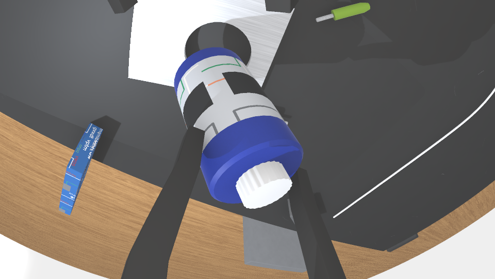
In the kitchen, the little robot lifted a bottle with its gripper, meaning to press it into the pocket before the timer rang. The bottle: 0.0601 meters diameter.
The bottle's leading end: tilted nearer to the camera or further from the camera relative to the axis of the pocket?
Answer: Nearer
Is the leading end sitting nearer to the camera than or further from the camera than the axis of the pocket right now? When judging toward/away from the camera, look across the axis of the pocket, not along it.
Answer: Further
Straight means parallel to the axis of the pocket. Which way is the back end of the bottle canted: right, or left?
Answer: It's canted right.
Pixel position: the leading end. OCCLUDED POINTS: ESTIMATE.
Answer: [209, 78]
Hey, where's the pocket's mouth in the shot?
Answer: [217, 53]
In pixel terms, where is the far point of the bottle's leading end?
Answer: [205, 104]
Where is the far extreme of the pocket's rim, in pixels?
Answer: [213, 81]
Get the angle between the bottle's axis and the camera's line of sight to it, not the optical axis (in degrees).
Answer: 39
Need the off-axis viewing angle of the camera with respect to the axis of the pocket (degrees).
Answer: 25
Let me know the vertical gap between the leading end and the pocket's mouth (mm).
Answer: 36
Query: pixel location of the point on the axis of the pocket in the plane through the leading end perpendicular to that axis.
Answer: [215, 72]
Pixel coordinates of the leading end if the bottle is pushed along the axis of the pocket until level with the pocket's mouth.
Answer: [212, 58]
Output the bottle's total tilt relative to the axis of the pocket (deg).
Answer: 21
